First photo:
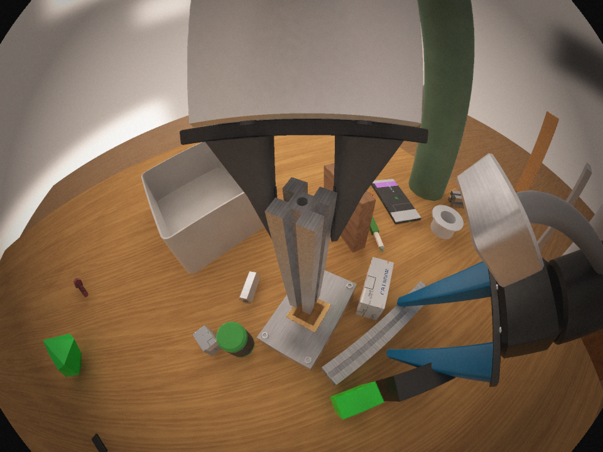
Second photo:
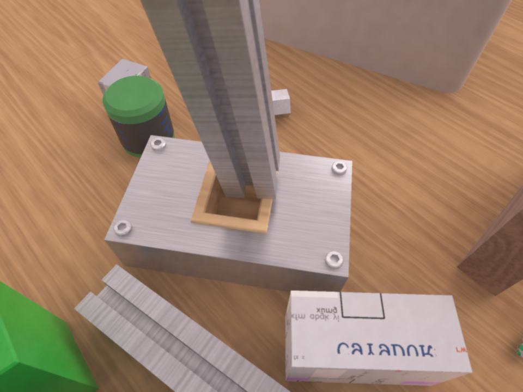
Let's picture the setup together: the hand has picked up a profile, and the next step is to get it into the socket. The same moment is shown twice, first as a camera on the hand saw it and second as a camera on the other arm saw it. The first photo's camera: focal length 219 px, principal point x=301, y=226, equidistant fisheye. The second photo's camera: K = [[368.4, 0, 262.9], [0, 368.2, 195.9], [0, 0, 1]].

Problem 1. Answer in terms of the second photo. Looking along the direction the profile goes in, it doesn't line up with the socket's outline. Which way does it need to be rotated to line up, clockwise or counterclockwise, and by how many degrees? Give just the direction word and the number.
clockwise 3

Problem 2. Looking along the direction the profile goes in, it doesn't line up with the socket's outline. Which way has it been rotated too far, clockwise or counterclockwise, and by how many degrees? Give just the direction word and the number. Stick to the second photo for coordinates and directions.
counterclockwise 3

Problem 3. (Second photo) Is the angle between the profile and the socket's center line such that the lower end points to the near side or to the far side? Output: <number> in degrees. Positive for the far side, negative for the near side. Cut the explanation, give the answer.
5

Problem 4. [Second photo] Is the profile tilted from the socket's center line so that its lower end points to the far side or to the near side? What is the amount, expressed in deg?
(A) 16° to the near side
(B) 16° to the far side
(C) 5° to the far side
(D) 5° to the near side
C

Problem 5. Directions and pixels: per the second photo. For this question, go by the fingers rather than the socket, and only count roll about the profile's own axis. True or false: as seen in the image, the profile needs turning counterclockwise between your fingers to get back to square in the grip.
True

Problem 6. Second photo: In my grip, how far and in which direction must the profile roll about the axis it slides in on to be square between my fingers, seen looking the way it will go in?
28° counterclockwise

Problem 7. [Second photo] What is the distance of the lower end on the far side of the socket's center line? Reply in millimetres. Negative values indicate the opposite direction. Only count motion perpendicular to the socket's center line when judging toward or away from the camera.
5.6

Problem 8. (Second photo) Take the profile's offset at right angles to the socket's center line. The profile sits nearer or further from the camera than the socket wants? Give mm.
Further, 5.6 mm.

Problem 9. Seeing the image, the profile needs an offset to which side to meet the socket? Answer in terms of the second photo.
The left

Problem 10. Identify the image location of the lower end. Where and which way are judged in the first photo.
x=304, y=300

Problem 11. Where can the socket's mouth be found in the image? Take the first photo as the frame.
x=308, y=310

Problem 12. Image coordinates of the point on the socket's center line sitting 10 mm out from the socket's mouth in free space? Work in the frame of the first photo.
x=308, y=306

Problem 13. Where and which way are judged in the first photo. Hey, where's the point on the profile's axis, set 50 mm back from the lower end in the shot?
x=304, y=281

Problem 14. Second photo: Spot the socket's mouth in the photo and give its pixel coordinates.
x=235, y=193

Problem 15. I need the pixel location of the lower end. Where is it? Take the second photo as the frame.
x=253, y=176

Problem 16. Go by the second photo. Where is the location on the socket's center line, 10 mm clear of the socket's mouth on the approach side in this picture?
x=234, y=179

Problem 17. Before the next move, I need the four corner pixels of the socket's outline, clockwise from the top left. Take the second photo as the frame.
x=216, y=170, x=265, y=177, x=256, y=219, x=204, y=212

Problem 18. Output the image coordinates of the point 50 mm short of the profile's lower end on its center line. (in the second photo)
x=229, y=84

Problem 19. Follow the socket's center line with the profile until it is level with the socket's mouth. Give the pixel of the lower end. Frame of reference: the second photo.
x=253, y=181

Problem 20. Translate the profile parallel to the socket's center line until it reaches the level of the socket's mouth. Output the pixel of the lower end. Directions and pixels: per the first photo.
x=305, y=302

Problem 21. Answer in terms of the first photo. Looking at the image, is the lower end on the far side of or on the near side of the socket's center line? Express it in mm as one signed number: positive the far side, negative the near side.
9.0

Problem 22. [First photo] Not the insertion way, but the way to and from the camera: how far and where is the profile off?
9.0 mm too far from the camera

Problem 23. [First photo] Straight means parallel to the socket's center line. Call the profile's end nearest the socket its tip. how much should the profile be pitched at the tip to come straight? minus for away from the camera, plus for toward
+9°

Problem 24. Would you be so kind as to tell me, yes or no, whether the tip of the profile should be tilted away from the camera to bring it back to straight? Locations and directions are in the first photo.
No
